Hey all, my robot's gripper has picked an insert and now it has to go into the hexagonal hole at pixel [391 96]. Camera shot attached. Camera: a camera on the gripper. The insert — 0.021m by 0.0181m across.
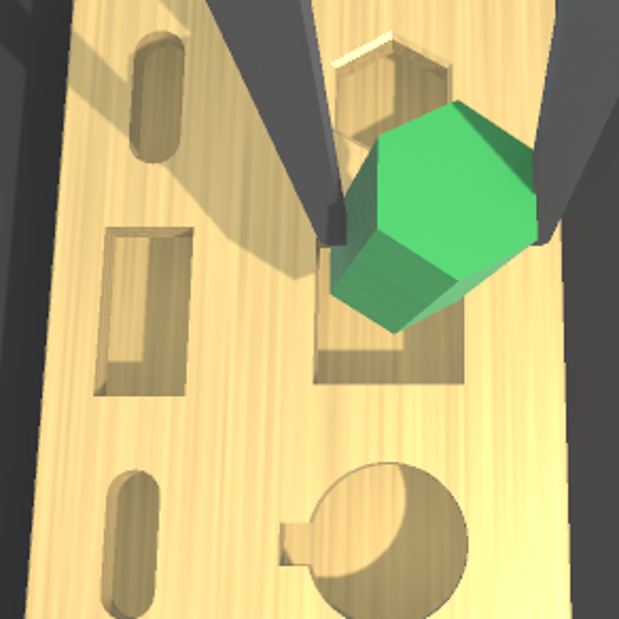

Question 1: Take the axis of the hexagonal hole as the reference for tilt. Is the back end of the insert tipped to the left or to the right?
right
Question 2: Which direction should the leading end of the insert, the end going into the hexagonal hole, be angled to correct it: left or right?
right
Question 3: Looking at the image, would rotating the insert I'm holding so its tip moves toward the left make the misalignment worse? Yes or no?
Yes
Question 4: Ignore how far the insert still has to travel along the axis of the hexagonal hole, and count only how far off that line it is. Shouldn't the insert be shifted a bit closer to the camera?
No
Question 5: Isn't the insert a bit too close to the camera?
Yes
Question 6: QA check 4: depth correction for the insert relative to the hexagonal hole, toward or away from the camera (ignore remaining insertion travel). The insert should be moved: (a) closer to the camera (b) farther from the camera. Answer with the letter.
b
